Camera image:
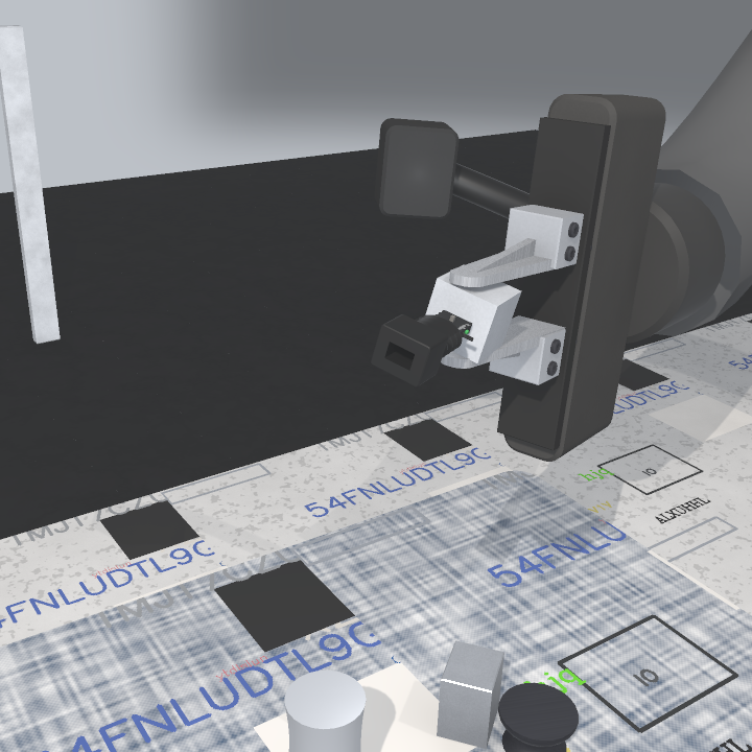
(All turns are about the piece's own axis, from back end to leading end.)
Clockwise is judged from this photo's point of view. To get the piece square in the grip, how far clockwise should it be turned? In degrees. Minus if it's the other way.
-13

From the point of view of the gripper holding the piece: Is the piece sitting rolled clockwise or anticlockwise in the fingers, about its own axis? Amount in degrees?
Anticlockwise, 13 degrees

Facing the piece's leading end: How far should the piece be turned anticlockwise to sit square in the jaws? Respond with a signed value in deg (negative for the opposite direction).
13

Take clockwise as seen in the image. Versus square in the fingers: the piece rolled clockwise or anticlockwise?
Clockwise
